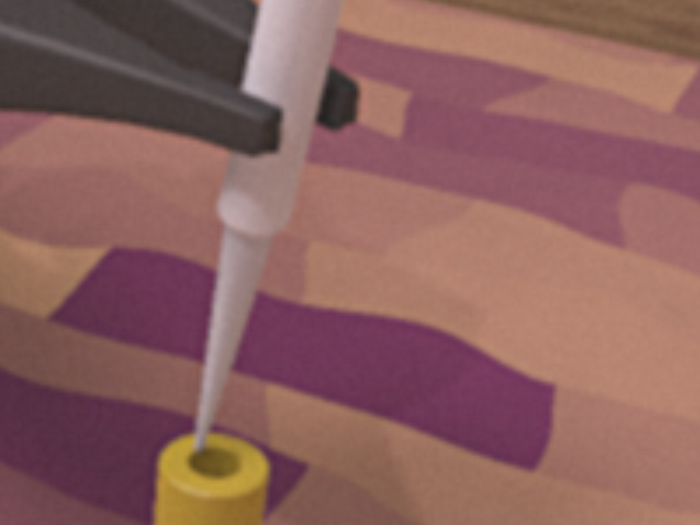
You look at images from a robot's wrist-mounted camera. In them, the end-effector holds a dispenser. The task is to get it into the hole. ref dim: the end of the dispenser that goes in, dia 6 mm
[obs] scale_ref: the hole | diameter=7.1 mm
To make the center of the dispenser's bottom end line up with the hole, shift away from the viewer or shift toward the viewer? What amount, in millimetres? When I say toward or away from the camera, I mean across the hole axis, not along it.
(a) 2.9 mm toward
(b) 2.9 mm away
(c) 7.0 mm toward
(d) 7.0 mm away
a

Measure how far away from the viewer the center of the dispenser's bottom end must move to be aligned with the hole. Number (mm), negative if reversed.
-2.9
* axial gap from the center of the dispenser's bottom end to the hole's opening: 0.2 mm
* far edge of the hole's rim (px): [215, 447]
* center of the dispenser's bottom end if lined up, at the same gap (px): [214, 461]
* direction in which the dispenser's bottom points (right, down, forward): [-0.14, 0.70, 0.70]
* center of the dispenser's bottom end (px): [199, 447]

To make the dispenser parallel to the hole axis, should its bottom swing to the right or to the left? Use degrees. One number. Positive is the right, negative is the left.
6

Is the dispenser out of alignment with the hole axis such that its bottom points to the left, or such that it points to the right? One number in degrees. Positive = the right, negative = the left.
-6
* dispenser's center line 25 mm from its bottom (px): [235, 291]
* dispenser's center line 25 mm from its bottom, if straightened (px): [215, 276]
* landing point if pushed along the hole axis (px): [199, 448]

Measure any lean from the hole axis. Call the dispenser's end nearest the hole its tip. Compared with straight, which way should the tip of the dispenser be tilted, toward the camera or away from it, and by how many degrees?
Toward the camera, 6°

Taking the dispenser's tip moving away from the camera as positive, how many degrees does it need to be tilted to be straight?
-6°
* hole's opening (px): [214, 462]
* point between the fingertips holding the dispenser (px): [311, 121]
